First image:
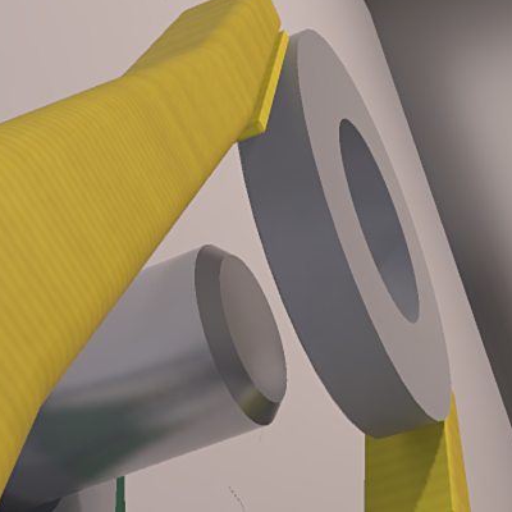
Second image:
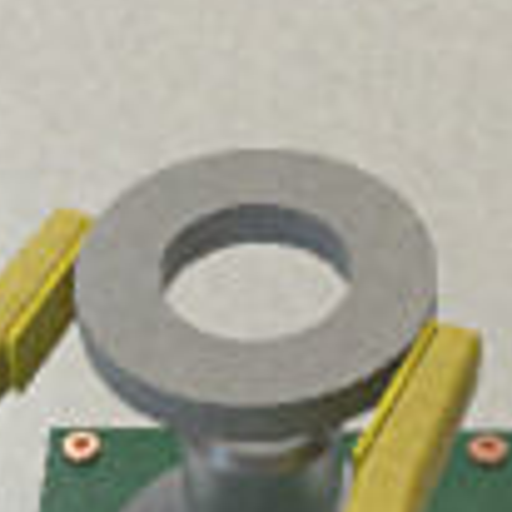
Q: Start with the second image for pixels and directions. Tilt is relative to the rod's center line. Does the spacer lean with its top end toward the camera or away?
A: toward
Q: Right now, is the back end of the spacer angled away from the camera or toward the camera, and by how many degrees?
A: Toward the camera, 3 degrees
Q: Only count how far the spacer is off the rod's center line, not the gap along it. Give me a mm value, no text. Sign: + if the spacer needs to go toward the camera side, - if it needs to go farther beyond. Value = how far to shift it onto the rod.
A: 8.0
